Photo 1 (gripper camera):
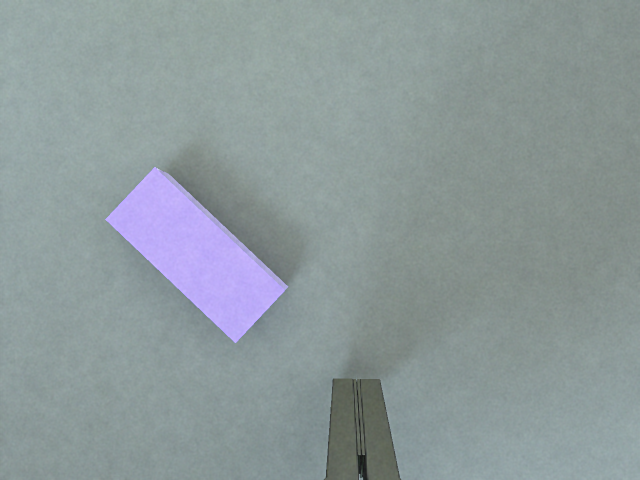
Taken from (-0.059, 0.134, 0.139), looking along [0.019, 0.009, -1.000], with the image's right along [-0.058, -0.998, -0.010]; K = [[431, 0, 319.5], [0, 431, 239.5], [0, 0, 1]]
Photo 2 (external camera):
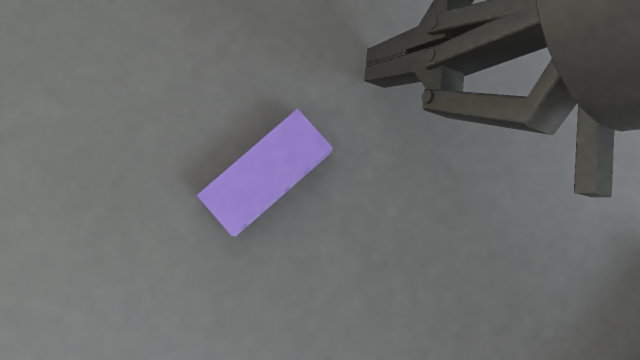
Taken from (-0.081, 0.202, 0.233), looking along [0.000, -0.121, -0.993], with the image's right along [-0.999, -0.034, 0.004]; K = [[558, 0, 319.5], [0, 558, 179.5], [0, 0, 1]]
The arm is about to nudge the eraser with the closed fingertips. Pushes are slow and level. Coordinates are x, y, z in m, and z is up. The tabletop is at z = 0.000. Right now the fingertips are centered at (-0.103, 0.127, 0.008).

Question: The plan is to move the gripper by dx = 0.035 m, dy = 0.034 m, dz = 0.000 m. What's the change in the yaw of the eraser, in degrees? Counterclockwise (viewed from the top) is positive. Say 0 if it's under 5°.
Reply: 0

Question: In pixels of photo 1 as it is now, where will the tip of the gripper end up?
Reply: (239, 282)
